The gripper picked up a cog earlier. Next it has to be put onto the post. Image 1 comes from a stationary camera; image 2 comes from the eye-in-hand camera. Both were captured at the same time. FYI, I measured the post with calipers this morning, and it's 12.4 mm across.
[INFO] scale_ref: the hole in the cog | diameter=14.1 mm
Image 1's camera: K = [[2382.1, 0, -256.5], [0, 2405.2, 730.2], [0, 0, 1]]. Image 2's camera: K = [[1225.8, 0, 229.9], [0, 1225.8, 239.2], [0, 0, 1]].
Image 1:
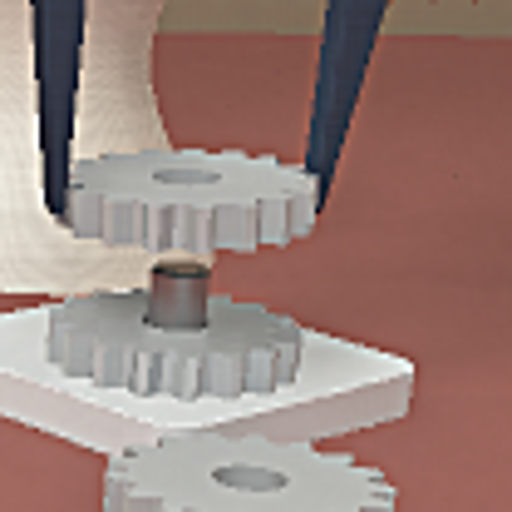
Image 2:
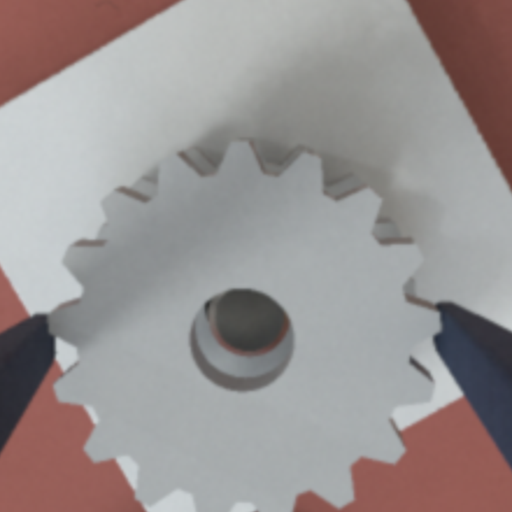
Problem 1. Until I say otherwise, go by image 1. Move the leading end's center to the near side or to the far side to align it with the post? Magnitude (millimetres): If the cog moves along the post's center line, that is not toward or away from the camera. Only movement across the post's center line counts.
0.2 mm to the far side

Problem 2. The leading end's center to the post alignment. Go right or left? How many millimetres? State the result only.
0.6 mm right

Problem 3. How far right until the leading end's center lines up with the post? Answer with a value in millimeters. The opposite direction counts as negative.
0.6

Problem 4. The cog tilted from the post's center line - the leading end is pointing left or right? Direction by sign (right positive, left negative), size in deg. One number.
3

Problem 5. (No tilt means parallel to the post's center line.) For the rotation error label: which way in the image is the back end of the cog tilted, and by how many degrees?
Left, 3°
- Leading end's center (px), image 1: x=183, y=220
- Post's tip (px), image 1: x=181, y=266
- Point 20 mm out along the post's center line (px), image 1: x=192, y=168
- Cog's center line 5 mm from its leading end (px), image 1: x=184, y=196
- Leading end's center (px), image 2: x=245, y=328
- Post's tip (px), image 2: x=249, y=317
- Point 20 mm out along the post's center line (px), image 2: x=250, y=342
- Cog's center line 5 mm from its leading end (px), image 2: x=243, y=334
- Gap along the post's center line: 9.5 mm
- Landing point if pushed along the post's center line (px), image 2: x=245, y=317
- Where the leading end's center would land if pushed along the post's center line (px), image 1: x=178, y=266
